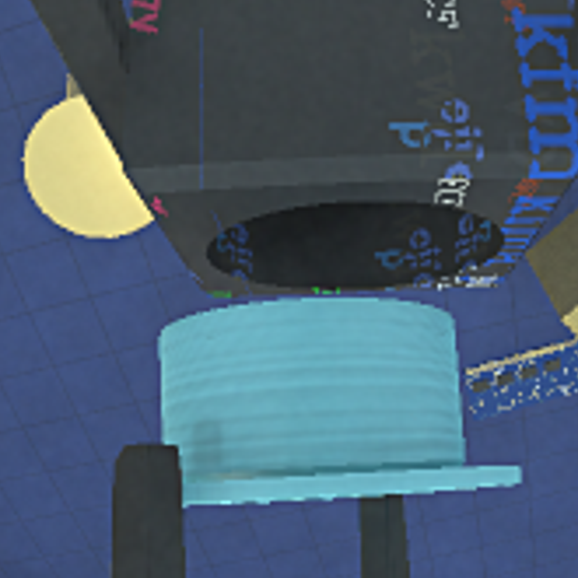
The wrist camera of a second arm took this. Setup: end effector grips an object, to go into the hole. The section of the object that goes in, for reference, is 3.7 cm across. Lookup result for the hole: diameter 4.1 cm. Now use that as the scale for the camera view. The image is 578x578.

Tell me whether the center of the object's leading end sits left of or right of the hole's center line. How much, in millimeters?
left, 7 mm

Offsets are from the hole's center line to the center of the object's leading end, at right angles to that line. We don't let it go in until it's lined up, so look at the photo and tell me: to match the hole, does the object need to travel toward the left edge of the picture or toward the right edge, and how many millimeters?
Toward the right edge, 7 mm

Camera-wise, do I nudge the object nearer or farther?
farther

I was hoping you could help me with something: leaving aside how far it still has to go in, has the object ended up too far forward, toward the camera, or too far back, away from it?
forward
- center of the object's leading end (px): (306, 333)
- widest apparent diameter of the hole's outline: 299 px
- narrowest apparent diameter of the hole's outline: 88 px
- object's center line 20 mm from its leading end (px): (316, 492)
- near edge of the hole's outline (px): (358, 200)
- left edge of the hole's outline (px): (207, 259)
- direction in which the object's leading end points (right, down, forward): [-0.06, -0.98, 0.17]
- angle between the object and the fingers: 1 degree
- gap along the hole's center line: 12 mm
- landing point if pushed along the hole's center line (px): (303, 240)
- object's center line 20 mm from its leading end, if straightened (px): (312, 492)
